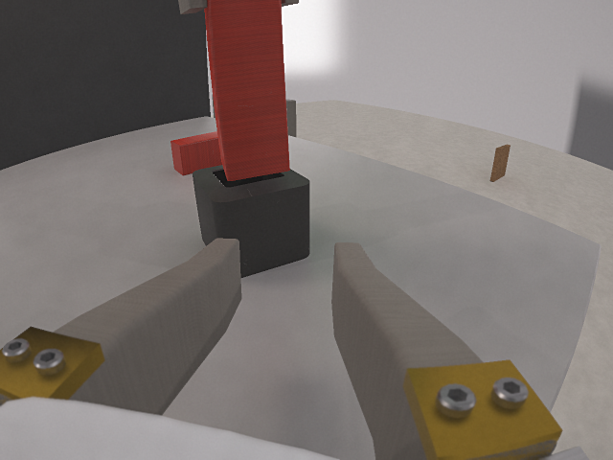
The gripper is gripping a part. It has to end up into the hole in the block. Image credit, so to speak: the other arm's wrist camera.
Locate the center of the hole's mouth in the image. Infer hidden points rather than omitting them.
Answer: [246, 173]
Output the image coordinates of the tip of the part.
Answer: [253, 165]
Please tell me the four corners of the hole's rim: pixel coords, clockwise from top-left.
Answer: [211, 170], [261, 161], [284, 175], [227, 187]
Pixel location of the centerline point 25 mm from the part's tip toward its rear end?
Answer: [249, 124]
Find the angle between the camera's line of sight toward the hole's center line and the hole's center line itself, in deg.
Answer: 72
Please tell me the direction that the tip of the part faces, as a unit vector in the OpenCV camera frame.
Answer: [0.03, 0.84, 0.54]
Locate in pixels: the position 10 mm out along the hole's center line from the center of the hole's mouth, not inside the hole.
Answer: [245, 157]
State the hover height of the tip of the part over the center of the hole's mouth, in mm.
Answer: 7.9
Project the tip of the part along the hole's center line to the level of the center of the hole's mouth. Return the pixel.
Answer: [254, 177]
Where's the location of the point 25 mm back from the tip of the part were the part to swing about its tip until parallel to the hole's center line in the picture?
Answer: [251, 123]
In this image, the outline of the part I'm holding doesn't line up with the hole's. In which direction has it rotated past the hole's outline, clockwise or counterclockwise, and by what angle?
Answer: Clockwise, 11°.
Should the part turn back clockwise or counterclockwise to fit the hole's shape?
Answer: counterclockwise
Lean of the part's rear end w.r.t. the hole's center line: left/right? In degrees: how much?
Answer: 2 degrees left
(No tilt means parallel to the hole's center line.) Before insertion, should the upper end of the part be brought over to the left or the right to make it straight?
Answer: right
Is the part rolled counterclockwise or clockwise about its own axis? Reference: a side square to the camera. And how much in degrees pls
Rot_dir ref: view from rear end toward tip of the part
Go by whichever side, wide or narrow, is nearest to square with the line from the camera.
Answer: 9 degrees counterclockwise
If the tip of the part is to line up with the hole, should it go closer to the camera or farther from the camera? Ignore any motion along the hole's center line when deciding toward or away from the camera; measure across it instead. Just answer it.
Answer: Farther
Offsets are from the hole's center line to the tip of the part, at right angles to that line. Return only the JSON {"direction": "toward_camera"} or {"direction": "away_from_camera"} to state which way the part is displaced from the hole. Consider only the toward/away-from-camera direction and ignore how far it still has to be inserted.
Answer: {"direction": "toward_camera"}
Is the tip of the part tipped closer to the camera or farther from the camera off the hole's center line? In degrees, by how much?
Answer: 4 degrees farther
